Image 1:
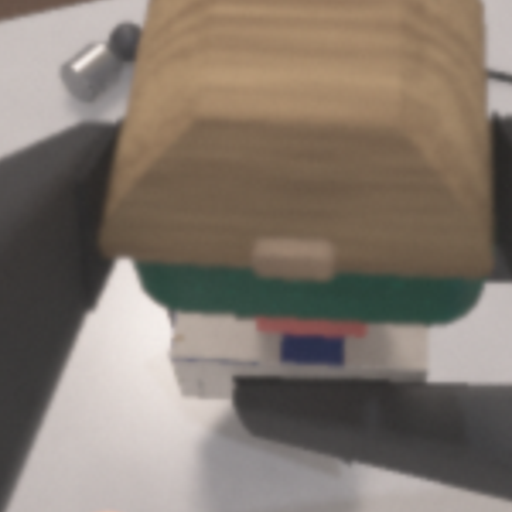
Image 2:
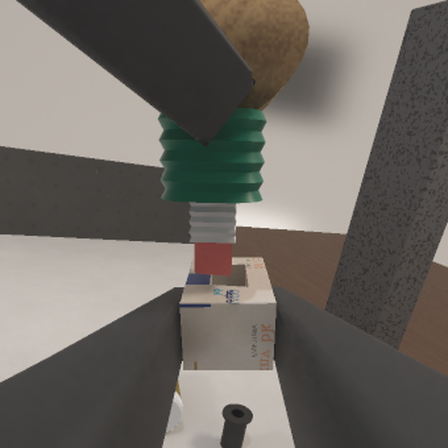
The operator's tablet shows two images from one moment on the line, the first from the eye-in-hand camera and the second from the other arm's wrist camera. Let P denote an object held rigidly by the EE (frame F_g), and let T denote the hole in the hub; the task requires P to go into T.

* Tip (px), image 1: (313, 307)
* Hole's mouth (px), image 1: (292, 292)
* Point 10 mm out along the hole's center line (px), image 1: (290, 259)
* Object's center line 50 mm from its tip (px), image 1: (304, 72)
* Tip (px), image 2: (214, 265)
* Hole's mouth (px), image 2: (228, 274)
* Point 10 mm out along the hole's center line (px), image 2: (228, 234)
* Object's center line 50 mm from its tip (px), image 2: (216, 10)
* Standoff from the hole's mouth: 3.3 mm
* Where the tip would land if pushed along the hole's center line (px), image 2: (214, 278)
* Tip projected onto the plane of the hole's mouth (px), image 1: (313, 317)

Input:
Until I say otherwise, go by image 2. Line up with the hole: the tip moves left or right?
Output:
Right

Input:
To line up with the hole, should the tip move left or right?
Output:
Right

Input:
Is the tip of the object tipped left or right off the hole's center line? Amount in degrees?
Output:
Left, 1°

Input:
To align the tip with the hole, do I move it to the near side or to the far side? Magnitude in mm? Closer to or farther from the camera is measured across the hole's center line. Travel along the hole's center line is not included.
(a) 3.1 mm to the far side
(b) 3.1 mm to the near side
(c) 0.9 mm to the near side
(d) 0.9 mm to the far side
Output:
a

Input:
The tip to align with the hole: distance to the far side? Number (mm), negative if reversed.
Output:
3.1

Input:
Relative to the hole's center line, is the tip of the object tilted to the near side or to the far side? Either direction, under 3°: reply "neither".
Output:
neither

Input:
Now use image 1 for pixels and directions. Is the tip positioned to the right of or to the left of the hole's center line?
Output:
Right

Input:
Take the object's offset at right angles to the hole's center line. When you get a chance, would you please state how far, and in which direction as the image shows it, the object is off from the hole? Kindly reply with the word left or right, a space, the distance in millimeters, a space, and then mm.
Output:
right 2.8 mm
